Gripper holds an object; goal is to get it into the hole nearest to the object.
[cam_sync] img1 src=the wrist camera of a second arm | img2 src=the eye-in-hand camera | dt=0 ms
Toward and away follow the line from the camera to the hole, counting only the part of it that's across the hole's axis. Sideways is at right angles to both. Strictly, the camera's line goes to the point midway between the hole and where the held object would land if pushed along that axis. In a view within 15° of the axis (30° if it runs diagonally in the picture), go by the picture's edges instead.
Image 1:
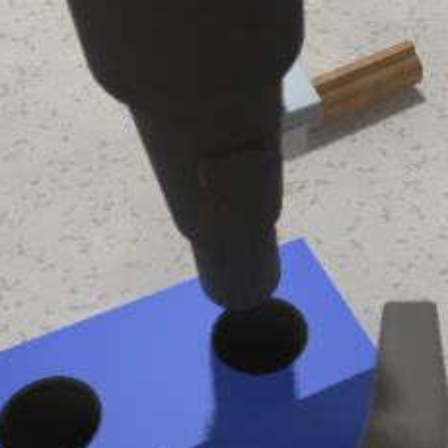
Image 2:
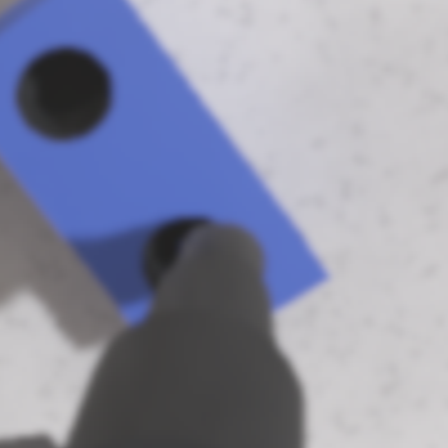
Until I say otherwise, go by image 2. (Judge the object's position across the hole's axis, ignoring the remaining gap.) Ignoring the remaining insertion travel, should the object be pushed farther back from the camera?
Yes.

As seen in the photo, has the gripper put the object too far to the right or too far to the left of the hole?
It has put it too far to the right.

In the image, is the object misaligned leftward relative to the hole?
No

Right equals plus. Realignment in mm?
-4 mm

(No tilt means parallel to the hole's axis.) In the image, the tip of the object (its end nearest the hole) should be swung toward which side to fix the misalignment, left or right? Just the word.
left

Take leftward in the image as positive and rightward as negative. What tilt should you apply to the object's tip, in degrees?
10°

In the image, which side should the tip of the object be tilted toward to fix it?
Left
